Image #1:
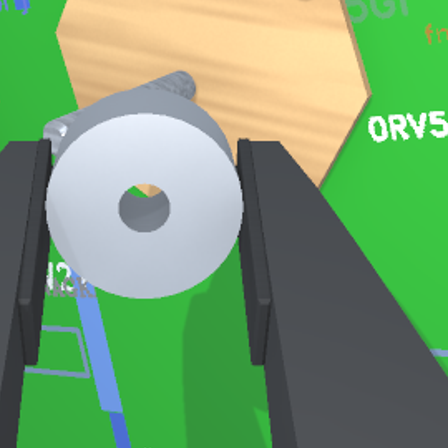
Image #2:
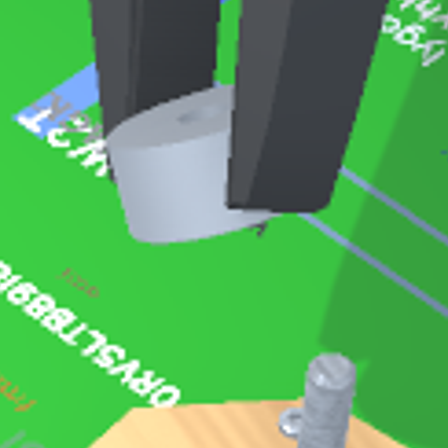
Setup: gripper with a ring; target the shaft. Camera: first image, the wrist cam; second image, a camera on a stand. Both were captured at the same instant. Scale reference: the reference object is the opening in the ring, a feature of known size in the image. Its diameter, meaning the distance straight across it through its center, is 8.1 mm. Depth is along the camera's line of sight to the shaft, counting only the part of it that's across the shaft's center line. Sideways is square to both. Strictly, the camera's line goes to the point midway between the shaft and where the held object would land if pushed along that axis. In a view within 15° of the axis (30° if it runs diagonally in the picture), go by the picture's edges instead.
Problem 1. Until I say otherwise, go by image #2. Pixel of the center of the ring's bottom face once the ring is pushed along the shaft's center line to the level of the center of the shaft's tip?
(222, 254)
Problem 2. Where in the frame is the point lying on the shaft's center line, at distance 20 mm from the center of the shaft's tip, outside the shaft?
(347, 269)
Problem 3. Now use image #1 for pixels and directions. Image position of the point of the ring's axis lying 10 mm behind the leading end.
(144, 196)
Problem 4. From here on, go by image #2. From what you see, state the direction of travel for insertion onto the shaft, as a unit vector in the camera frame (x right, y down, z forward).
[-0.01, 0.58, 0.81]
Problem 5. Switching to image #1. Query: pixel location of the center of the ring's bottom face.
(144, 175)
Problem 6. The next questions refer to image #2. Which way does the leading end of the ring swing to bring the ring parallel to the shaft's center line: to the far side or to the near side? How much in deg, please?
Far side, 28 deg
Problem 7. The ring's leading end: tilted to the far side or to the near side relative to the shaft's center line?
Near side
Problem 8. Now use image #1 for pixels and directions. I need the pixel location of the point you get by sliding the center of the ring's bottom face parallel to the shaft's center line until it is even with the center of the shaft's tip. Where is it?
(175, 158)
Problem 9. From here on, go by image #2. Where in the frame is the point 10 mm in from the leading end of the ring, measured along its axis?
(211, 144)
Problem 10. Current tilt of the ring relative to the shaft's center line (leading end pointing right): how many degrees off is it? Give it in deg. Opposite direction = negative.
21
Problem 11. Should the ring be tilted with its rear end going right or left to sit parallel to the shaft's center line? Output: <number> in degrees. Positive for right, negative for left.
21
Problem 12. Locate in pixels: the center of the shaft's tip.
(333, 365)
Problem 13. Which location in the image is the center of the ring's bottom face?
(228, 207)
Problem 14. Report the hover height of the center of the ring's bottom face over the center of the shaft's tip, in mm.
9.9 mm
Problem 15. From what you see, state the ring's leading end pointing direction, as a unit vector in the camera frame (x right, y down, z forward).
[0.28, 0.88, 0.39]
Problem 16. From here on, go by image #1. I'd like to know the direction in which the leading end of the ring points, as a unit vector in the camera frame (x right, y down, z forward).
[0.00, -0.23, 0.97]
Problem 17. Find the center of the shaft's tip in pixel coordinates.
(53, 140)
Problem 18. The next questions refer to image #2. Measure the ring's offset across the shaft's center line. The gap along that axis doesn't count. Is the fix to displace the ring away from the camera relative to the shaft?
No
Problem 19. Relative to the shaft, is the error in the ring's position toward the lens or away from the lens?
Away from the lens
